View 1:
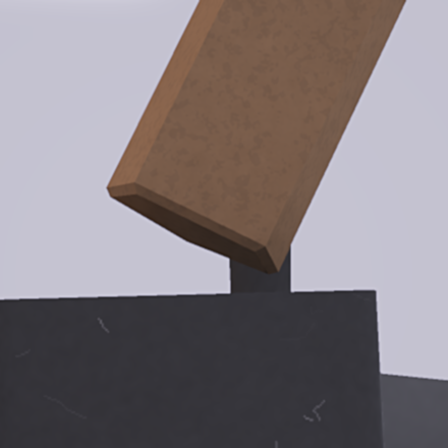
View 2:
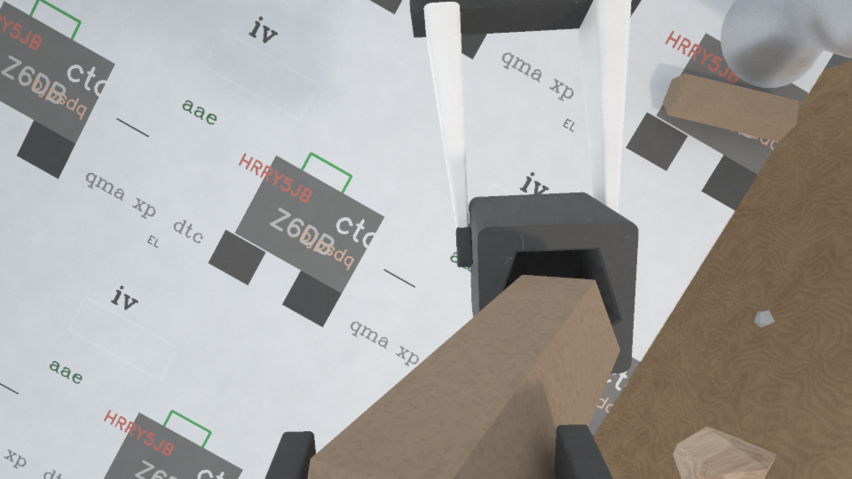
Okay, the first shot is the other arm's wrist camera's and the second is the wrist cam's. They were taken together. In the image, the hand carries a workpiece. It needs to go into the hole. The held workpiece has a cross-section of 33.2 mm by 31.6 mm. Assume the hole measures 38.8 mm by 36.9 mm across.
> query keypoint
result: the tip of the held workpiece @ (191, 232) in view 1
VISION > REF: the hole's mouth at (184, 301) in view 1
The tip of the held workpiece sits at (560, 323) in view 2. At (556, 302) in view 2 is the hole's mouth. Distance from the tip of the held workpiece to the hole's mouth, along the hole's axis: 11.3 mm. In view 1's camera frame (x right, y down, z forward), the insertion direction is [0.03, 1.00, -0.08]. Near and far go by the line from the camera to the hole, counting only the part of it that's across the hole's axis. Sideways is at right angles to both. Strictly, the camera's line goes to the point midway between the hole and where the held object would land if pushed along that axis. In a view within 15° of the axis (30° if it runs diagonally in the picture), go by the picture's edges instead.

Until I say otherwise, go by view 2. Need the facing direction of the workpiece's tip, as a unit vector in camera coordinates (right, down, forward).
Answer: [0.48, -0.23, 0.85]
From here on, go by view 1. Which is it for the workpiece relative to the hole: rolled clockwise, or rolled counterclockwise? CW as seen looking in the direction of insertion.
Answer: Counterclockwise
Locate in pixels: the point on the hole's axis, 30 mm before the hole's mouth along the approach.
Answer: (180, 118)
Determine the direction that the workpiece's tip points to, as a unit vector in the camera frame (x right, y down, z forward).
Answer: [-0.43, 0.90, -0.06]
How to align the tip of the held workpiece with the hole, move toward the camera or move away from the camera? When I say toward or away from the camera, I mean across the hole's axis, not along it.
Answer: Toward
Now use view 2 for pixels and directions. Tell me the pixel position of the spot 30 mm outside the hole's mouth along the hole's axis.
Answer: (581, 347)
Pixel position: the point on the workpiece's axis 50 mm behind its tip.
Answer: (495, 410)
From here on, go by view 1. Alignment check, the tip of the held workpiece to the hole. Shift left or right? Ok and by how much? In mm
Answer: Left, 1.3 mm
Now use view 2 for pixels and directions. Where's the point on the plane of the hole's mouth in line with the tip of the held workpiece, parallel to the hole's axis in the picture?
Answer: (551, 308)
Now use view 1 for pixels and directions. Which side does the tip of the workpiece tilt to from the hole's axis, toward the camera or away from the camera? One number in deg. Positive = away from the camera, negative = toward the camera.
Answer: 0.8
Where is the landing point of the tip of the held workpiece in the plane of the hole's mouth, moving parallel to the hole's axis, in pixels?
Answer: (193, 301)
